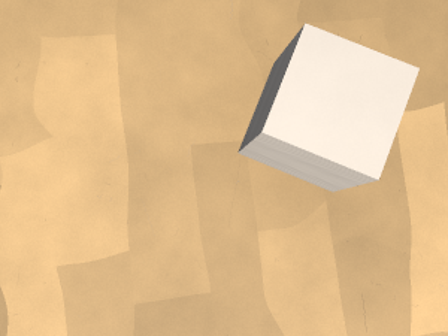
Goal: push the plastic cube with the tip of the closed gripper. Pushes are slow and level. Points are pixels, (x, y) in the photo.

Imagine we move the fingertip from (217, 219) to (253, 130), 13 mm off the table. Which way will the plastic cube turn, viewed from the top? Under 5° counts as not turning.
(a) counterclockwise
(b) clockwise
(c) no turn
b
